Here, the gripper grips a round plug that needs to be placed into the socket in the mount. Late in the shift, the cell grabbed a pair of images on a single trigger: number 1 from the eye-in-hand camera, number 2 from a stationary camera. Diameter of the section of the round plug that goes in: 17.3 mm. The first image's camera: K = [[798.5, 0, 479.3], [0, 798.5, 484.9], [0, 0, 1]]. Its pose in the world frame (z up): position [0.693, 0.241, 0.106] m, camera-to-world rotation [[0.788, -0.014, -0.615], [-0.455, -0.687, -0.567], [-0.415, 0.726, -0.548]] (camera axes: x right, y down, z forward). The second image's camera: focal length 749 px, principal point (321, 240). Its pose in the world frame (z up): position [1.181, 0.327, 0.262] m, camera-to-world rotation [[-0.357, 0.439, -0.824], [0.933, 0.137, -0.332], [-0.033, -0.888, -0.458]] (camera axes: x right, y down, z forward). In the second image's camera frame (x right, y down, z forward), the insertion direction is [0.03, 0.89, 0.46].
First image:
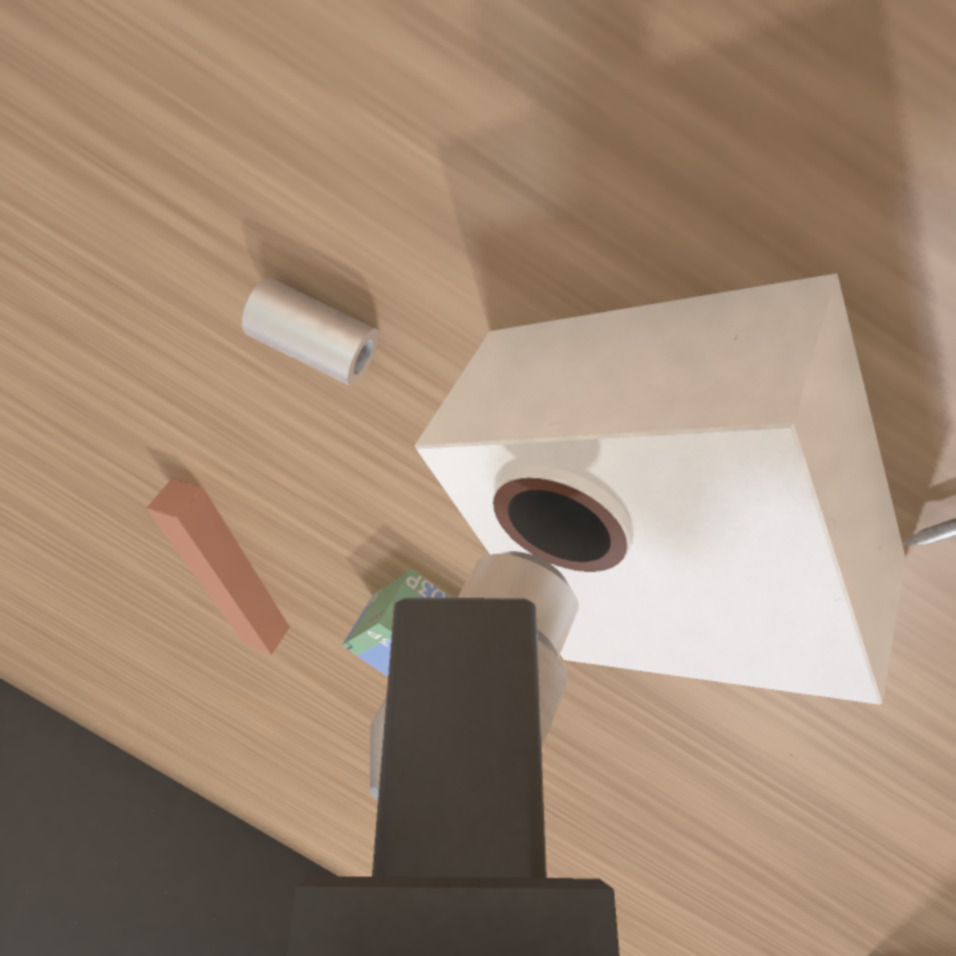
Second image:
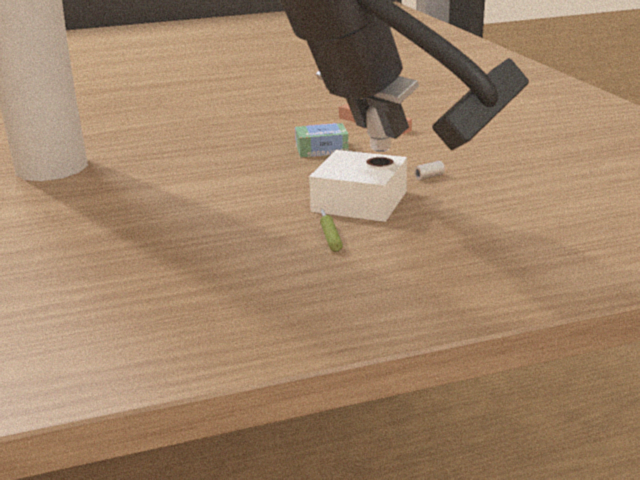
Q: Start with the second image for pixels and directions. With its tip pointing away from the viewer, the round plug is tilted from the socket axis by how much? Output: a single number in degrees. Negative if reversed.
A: 0
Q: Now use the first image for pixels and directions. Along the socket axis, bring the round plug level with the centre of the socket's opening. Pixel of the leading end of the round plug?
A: (557, 523)
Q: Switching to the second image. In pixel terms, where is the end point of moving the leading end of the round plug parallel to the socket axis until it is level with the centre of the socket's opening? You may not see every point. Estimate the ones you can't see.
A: (380, 161)
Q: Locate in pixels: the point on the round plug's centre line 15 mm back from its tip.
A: (380, 132)
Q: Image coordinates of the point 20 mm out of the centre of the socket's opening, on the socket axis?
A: (379, 138)
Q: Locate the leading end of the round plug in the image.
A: (380, 149)
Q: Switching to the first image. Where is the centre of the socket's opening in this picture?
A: (558, 527)
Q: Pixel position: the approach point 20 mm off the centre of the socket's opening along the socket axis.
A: (510, 628)
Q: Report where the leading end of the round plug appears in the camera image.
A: (532, 575)
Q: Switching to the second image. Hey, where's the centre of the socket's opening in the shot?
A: (379, 161)
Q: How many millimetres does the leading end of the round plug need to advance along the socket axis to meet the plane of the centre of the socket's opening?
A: 11 mm
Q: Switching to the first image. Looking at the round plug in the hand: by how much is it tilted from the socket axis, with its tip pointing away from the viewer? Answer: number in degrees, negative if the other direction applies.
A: -1
